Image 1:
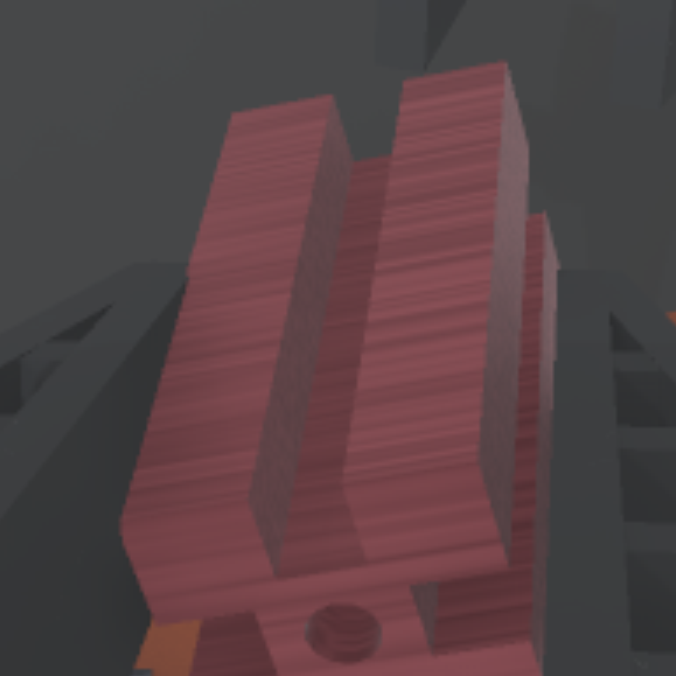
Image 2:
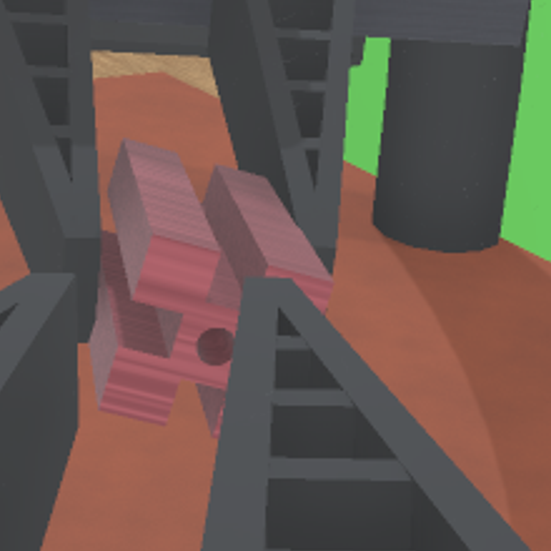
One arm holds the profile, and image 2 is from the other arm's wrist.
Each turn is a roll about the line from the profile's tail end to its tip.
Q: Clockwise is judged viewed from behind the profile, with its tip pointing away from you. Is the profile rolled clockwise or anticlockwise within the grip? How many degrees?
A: Anticlockwise, 13°
